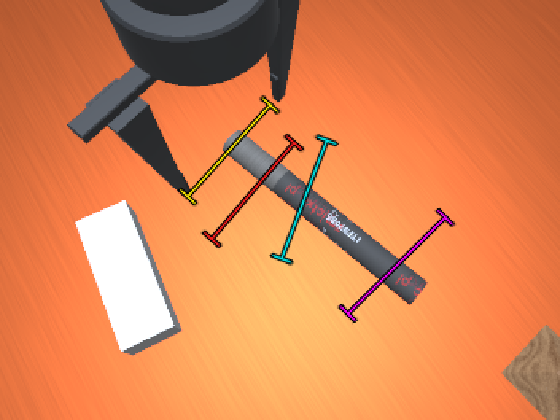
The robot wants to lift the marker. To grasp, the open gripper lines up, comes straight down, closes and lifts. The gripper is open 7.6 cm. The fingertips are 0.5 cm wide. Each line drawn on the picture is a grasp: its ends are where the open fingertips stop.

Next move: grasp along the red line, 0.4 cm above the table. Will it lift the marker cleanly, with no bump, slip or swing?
Yes.
